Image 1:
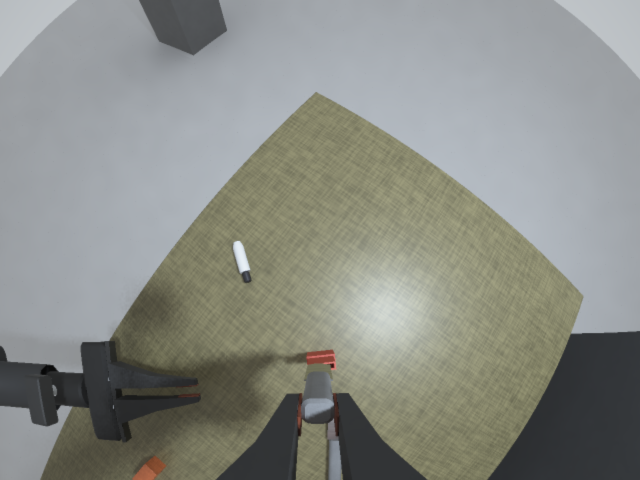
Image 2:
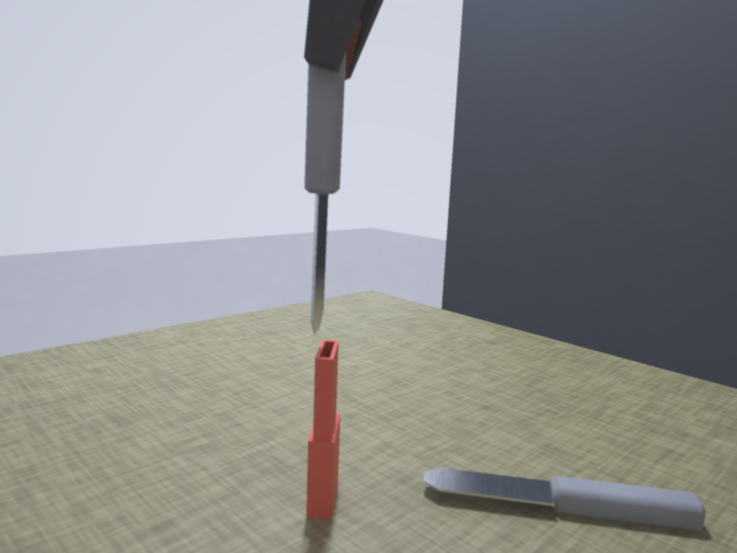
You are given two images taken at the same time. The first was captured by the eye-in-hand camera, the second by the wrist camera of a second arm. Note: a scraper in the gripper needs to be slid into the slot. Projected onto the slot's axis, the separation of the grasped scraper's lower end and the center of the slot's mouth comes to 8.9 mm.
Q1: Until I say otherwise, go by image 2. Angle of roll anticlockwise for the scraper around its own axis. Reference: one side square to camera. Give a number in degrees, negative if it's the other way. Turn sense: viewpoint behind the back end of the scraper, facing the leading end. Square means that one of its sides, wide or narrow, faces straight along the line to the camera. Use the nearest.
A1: -13
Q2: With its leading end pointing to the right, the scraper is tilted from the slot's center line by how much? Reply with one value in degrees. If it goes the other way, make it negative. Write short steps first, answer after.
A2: Leading end at (316, 331)
50 mm back along its center line: (320, 224)
If it were straight, that would be at (319, 224)
The difference has a component of 1.5 px to the right
At about 2.24 px/mm, that's 1.5 / 2.24 = 0.7 mm
Its back end leans asin(0.7 / 50) = 1° that way, so its leading end points to the left
Answer: -1
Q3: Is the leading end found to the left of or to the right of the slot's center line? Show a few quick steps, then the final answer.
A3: Leading end at (316, 331), slot at (327, 348)
Gap along the axis ≈ 8.9 mm
Pushed straight in, it lands at (316, 349)
Its miss has a component of 11.1 px to the left
Scale that way ≈ 2.13 px/mm
Offset = 11.1 / 2.13 = 5.2 mm
Answer: Left
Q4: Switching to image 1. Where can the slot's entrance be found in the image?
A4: (321, 367)
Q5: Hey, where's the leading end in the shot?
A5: (318, 364)
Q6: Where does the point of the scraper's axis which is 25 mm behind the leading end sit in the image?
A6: (318, 369)
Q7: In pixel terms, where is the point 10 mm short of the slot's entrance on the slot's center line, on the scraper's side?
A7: (322, 368)
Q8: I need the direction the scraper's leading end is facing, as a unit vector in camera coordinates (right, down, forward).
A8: [0.00, 0.23, 0.97]
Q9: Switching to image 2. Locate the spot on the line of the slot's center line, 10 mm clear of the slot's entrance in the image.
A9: (328, 328)
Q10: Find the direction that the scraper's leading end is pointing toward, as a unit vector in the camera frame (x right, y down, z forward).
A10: [-0.06, 0.97, 0.22]
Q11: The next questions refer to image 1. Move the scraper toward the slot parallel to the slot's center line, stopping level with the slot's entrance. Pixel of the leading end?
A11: (318, 362)
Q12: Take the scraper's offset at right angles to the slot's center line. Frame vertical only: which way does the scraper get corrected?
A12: Toward the bottom
